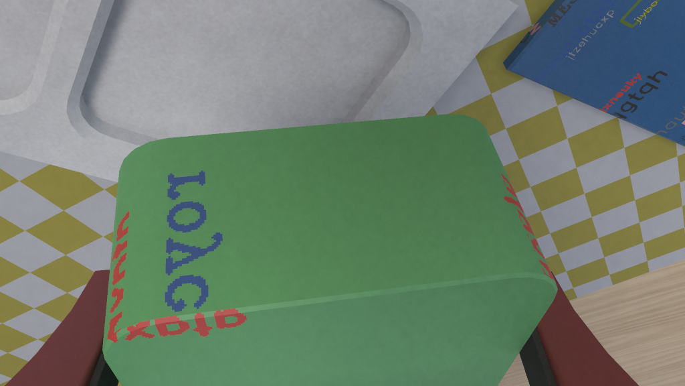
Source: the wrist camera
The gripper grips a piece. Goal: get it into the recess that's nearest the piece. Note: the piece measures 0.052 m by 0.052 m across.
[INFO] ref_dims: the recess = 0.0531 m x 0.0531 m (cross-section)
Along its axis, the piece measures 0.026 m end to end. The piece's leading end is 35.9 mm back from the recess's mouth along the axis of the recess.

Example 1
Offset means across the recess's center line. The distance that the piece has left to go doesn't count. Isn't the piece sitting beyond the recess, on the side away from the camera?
Yes
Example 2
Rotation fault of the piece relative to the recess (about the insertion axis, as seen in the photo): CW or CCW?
CCW
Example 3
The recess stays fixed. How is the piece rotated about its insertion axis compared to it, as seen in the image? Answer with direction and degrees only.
counterclockwise 29 degrees
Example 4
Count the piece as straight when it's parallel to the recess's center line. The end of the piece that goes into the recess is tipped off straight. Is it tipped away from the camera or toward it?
toward
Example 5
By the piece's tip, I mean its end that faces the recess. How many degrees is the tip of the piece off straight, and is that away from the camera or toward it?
3°, toward the camera
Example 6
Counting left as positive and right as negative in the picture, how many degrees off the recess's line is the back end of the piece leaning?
-2°
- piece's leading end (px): x=311, y=237
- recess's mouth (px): x=244, y=81
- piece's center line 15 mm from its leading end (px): x=324, y=319
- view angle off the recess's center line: 37°
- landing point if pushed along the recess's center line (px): x=294, y=99
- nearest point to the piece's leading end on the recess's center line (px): x=249, y=221
